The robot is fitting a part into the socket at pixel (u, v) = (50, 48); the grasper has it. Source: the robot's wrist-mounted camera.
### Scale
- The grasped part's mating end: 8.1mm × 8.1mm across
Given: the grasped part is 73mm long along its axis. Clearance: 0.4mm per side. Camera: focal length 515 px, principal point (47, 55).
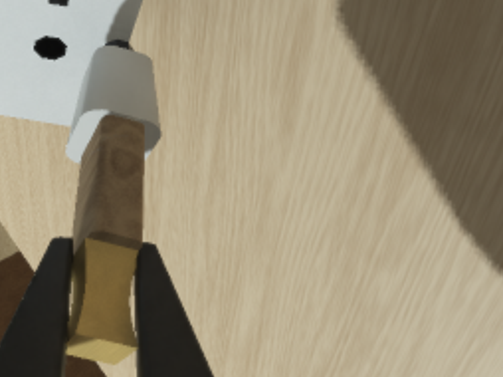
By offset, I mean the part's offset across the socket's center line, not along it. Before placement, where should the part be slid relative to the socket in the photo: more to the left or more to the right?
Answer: It should be slid more to the left.
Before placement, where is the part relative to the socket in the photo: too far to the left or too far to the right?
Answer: It's too far to the right.
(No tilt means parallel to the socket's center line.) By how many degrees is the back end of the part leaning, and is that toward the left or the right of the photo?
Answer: 2°, toward the left.
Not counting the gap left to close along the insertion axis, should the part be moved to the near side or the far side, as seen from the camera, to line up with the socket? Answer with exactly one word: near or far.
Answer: far
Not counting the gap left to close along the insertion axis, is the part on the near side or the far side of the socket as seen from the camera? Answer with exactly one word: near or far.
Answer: near
